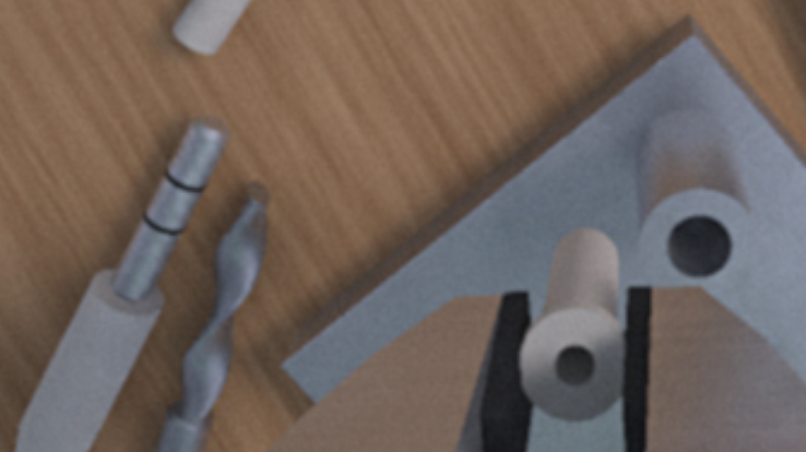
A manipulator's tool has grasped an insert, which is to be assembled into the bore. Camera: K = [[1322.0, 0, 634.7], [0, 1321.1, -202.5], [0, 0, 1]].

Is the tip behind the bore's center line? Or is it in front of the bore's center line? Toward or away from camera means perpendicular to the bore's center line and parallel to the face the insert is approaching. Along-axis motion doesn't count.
In front

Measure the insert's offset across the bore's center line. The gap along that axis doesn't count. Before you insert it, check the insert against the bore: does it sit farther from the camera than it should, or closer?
Closer

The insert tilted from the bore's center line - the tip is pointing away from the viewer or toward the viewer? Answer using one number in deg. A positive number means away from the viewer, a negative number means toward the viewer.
8.7

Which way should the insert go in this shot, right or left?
It should go right.

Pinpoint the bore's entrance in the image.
(699, 246)

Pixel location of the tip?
(585, 261)

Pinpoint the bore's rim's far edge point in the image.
(701, 278)

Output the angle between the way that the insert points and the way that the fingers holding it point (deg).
14.3°

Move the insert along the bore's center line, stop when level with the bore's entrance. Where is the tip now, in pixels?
(588, 195)

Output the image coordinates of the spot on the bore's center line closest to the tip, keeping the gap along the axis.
(710, 319)

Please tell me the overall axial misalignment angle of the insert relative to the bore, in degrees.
8.7°
